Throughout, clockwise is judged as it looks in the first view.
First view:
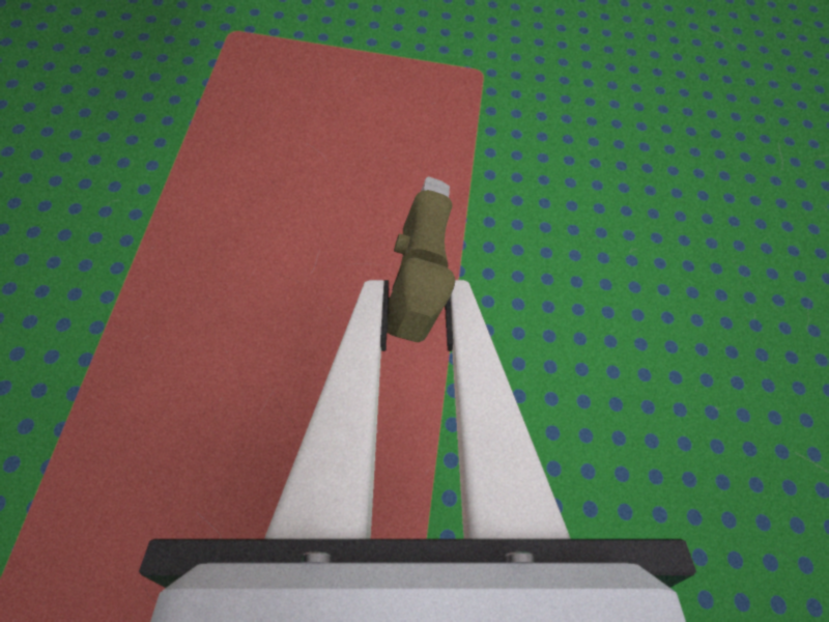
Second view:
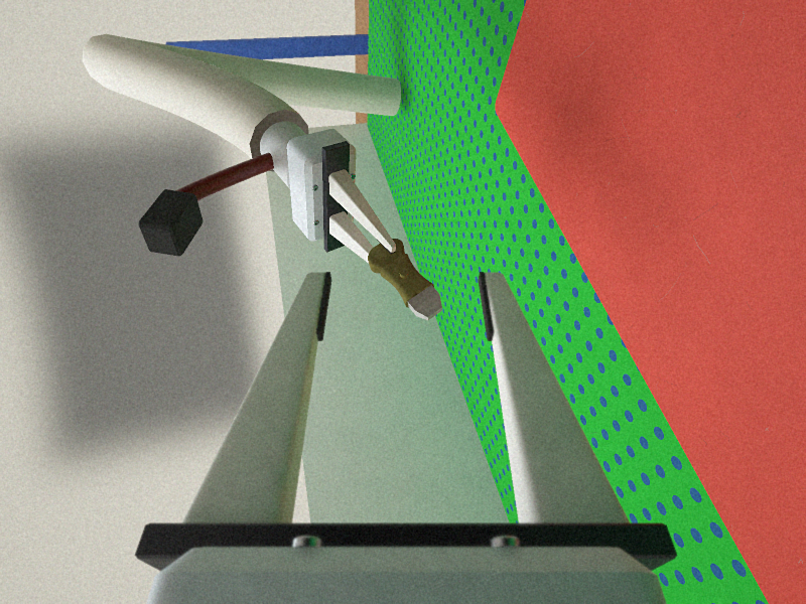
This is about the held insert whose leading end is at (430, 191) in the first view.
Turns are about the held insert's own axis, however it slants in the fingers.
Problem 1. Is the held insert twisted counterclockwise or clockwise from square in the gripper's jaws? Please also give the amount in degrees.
18 degrees clockwise

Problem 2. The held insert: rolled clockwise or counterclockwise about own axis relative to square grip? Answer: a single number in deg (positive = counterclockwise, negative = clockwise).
-18
